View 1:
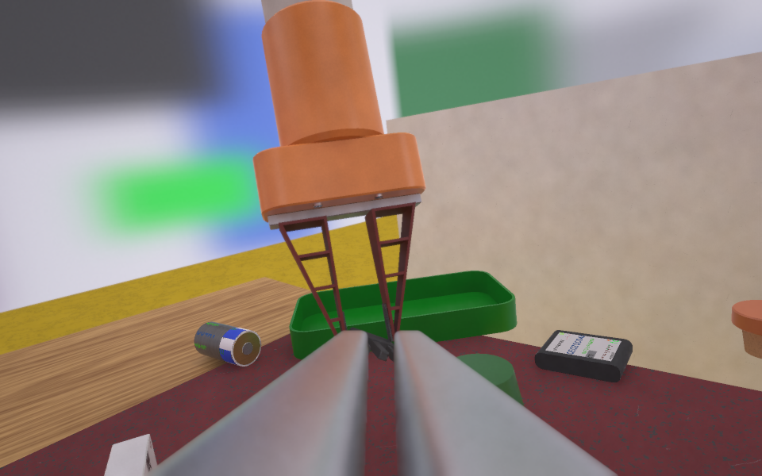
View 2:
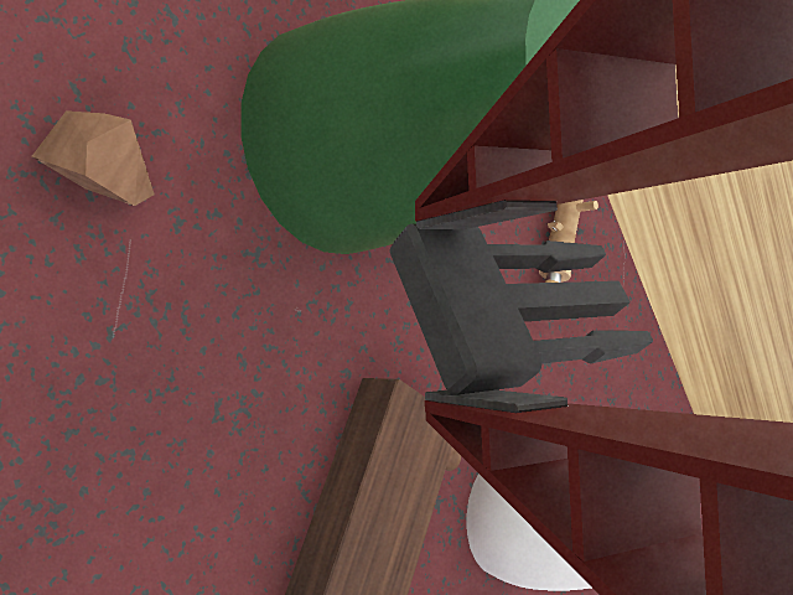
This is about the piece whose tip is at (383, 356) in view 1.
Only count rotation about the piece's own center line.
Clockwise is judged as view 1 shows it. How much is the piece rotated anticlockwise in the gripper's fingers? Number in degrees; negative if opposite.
-30
